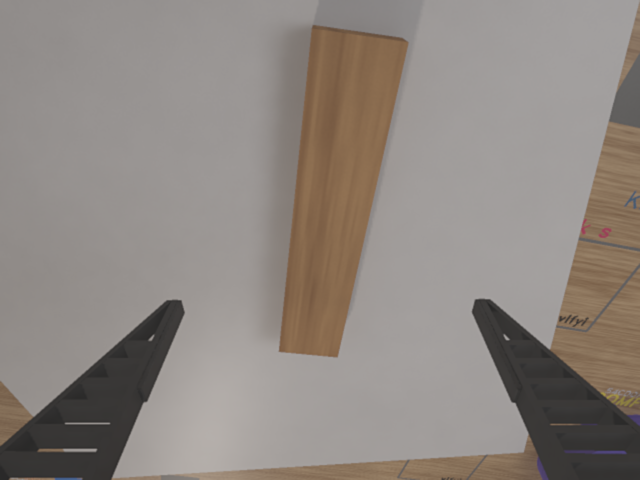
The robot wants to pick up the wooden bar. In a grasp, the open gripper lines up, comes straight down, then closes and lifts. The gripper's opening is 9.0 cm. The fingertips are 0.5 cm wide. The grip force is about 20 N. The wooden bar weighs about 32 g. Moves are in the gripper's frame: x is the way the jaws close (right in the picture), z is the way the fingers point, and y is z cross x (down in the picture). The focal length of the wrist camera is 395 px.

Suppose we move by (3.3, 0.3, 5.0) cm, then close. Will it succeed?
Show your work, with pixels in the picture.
Open fingertips: (299, 229) and (513, 228)
Their height above the table: 0.5 cm
Way in: a finger hits the wooden bar at (296, 234).
Answer: No

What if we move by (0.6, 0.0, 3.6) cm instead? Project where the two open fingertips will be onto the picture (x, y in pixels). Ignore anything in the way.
(228, 242) and (460, 240)

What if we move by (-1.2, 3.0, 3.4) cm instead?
(192, 304) and (404, 303)

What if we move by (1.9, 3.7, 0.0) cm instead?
(256, 381) and (506, 381)

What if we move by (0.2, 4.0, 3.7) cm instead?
(231, 314) and (433, 314)

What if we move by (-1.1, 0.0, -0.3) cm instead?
(143, 313) and (438, 312)

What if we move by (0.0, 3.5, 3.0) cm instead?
(221, 319) and (434, 318)
